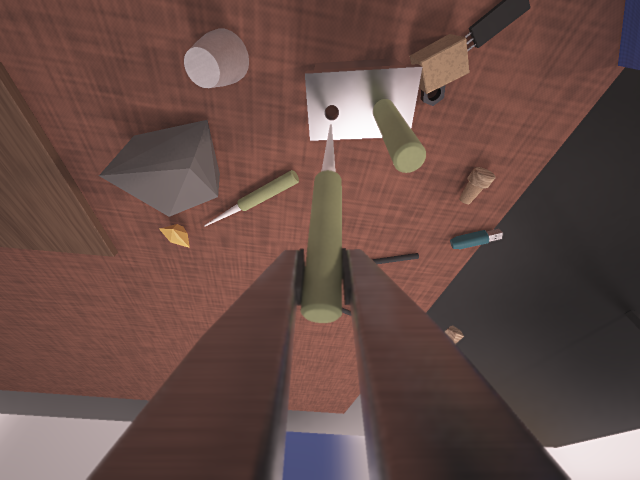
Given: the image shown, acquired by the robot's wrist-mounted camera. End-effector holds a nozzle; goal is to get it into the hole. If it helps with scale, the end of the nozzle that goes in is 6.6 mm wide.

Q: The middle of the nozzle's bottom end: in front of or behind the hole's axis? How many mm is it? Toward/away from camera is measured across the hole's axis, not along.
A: behind, 5 mm
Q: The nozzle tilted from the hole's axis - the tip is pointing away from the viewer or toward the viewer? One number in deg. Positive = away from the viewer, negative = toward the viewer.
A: -8
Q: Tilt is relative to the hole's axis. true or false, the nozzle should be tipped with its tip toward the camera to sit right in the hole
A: false
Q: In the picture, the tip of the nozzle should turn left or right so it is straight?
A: left
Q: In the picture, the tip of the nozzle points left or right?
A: right
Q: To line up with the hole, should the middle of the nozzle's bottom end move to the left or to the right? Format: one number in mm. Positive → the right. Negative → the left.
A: 1
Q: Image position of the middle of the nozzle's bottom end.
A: [330, 125]
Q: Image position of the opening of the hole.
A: [331, 112]
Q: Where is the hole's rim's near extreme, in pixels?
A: [331, 104]
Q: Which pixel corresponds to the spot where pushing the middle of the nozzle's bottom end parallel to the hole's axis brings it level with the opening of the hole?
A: [330, 122]
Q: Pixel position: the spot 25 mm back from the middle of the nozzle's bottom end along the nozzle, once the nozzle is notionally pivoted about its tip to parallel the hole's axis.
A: [331, 144]
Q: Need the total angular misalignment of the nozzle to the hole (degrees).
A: 9 degrees
